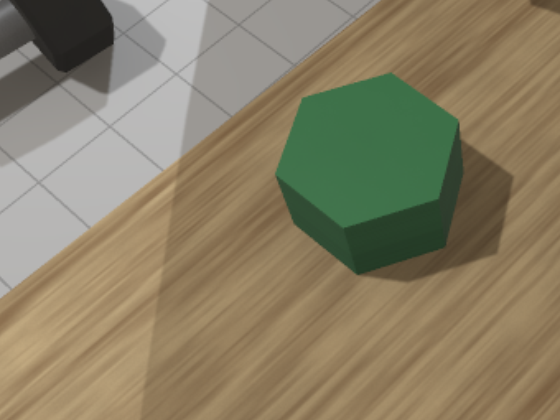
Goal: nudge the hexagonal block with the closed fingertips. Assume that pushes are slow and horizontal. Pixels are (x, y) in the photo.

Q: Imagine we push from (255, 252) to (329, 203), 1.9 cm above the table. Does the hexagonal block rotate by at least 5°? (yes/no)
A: no

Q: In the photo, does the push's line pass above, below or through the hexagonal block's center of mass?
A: Through it

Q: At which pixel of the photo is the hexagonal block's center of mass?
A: (374, 173)
